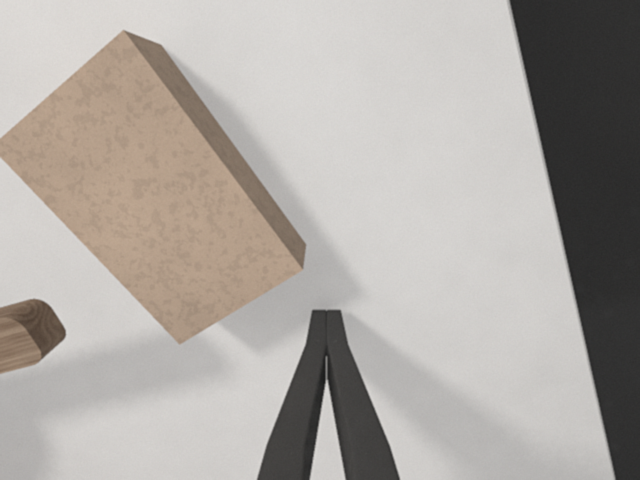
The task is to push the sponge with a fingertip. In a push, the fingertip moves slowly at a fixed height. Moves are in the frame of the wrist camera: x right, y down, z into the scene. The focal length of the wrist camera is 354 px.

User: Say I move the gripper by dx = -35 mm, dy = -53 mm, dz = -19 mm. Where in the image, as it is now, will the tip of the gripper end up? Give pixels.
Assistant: (253, 225)

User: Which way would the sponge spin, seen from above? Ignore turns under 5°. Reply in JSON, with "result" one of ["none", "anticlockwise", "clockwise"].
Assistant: {"result": "anticlockwise"}

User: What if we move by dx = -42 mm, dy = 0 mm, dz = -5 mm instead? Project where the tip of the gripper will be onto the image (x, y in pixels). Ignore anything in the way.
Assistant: (245, 329)

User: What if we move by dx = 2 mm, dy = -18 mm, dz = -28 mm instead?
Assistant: (331, 302)

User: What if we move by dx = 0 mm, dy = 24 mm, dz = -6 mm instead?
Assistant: (326, 375)

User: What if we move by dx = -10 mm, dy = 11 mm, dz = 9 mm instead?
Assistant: (308, 342)
